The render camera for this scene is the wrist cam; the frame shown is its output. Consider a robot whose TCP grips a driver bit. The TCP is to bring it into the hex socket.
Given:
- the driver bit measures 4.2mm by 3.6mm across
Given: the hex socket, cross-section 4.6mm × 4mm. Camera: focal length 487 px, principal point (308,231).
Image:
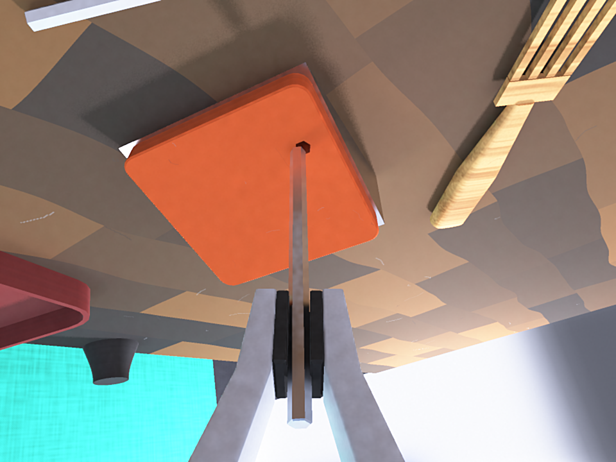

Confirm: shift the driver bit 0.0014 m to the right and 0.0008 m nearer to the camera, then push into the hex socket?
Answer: No. Swing the driver bit's back end 3.7° nearer to the camera, pivoting on its tip. Twist it 19.6° anticlockwise, as seen from its back end. Then make that move, and slide it straight in.
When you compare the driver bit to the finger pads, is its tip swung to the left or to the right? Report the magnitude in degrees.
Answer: Left, 1.1°
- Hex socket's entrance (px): (303,148)
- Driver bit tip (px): (297,151)
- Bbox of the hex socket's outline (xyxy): [295, 141, 310, 154]
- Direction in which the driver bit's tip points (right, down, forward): [-0.02, -0.71, 0.70]
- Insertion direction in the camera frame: [0.00, -0.67, 0.75]
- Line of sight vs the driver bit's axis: 36.3°
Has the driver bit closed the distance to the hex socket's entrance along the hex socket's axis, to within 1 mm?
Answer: Yes
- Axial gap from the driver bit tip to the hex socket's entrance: 0.0007 m
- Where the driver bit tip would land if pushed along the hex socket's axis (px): (297,150)
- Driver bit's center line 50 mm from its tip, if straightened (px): (293,294)
